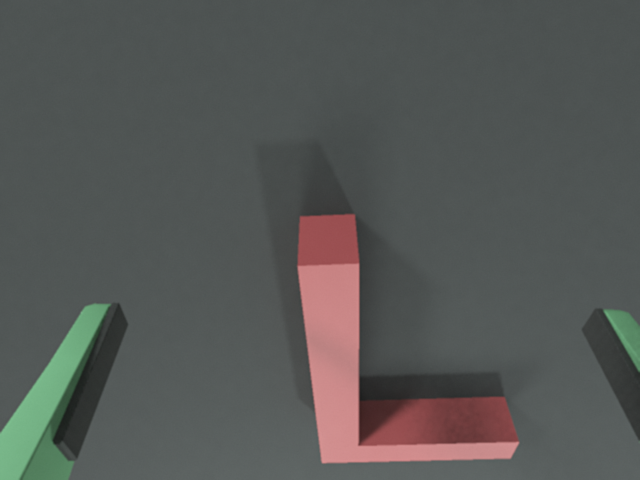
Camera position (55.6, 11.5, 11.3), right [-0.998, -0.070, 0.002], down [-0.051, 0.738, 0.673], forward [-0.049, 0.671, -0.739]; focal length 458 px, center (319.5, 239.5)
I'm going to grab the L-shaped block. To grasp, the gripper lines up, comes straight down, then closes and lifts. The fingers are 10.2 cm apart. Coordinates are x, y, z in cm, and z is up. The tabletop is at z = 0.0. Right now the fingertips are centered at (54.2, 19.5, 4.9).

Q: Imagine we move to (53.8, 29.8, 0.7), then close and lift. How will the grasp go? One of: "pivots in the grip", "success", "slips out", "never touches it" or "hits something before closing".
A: success

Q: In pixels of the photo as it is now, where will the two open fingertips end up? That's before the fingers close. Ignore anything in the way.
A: (217, 384) and (448, 386)

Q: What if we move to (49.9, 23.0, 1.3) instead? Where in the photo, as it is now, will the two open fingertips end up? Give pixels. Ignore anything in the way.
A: (314, 299) and (617, 303)

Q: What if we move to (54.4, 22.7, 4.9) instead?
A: (145, 390) and (525, 393)
